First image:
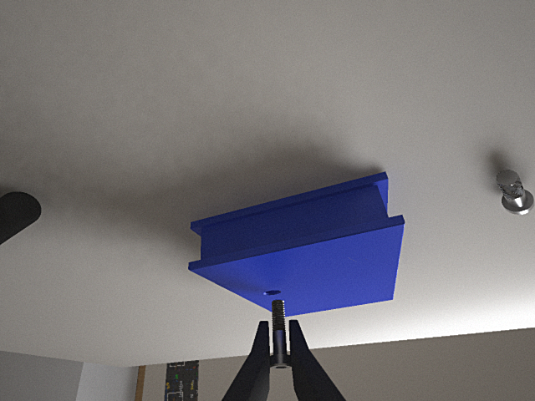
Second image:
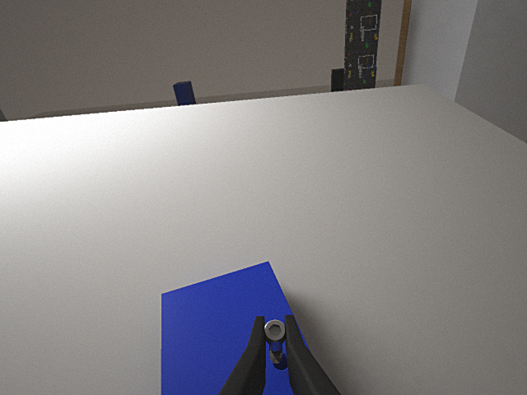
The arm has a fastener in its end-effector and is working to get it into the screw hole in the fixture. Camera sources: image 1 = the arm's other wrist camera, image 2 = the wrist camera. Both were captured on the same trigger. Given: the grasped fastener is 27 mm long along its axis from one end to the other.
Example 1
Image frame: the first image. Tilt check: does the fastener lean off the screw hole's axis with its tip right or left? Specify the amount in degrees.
4 degrees right
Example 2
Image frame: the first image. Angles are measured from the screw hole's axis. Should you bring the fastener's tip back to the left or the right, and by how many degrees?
The left, 4°
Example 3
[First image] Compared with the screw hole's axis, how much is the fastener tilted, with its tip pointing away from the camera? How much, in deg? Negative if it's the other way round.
8
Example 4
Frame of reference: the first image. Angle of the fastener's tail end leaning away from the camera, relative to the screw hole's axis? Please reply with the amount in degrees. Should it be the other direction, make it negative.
-8
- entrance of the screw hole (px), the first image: (272, 292)
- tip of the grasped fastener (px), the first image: (277, 301)
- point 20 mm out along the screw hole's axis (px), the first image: (276, 339)
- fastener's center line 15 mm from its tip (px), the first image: (279, 336)
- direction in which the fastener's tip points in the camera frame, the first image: [-0.02, -0.77, 0.63]
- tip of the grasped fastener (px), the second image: (276, 357)
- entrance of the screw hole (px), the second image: (281, 361)
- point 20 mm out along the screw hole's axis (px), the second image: (277, 337)
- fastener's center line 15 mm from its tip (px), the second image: (275, 342)
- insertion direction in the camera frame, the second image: [0.11, 0.84, 0.53]
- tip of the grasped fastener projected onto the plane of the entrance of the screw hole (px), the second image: (277, 361)
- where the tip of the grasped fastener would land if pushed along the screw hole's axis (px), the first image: (276, 292)
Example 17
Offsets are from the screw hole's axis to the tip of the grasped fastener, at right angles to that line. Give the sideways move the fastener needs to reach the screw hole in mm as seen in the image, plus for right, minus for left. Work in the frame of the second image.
+2.1 mm
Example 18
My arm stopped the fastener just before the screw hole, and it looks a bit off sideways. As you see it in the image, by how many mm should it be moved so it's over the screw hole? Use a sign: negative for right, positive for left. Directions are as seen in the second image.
-2.1 mm
